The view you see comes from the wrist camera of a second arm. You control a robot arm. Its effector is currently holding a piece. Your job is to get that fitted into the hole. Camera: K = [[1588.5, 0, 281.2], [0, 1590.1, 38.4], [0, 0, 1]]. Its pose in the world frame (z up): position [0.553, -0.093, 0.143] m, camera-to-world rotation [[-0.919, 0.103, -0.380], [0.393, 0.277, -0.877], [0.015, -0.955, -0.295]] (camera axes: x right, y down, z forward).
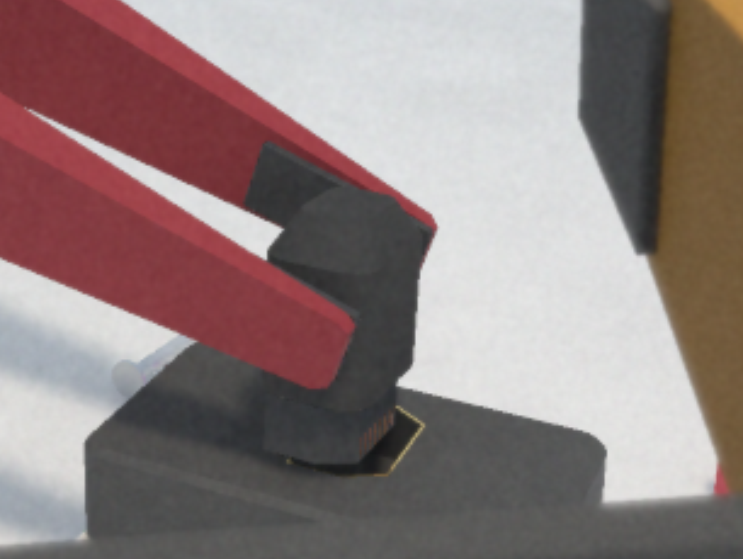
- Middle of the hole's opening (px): (361, 438)
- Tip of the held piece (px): (334, 434)
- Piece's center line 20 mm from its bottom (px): (342, 311)
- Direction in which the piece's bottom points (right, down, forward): [-0.05, 0.98, 0.20]
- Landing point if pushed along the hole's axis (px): (334, 447)
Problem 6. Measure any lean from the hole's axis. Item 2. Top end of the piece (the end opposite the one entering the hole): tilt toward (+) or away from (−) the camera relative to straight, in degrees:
-6°
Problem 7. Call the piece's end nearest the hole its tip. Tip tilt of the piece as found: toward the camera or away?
As found, the tip is tilted 6° toward the camera.
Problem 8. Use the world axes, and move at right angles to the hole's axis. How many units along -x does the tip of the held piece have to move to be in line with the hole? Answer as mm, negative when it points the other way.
5
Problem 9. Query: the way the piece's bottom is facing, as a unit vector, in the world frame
[0.07, 0.07, -0.99]
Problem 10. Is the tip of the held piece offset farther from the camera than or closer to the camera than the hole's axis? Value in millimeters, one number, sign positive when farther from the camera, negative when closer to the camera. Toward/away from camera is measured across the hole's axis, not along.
-3
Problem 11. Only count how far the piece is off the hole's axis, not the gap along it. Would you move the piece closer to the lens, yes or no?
No
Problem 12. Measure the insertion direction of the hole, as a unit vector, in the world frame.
[0.00, 0.00, -1.00]
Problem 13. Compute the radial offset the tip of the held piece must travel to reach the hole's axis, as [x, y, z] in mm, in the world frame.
[-5.1, -0.9, 0.0]
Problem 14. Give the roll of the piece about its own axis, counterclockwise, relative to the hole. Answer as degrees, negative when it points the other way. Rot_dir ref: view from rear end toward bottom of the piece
-1
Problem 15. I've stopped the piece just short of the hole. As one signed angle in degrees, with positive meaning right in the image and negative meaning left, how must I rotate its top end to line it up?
-2°
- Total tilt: 6°
